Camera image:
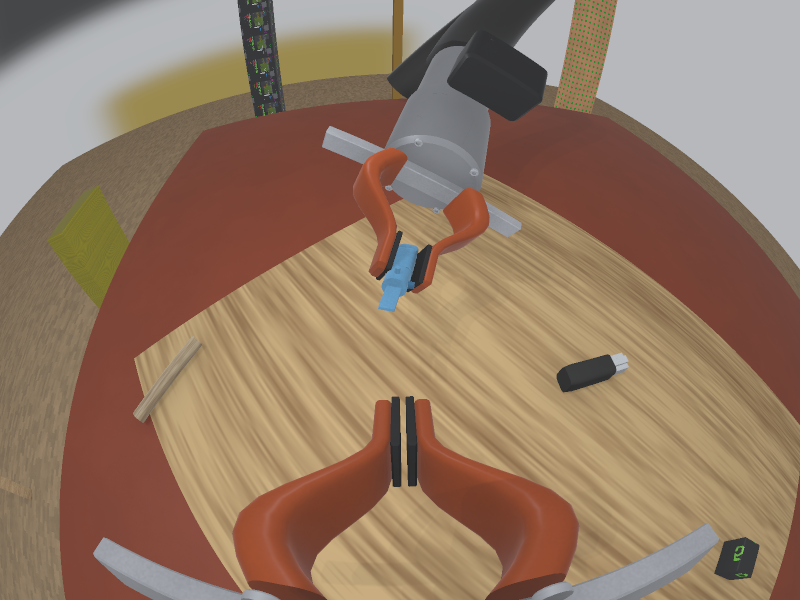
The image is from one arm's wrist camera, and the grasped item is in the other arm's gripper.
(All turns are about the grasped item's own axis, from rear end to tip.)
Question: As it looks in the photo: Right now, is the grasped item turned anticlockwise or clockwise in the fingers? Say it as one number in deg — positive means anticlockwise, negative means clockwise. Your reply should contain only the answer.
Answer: 22
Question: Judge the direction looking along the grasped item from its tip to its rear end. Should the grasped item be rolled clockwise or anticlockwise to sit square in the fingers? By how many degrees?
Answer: 22 deg clockwise
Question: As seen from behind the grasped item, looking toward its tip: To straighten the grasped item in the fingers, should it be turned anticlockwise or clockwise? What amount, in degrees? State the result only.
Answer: 22 deg anticlockwise
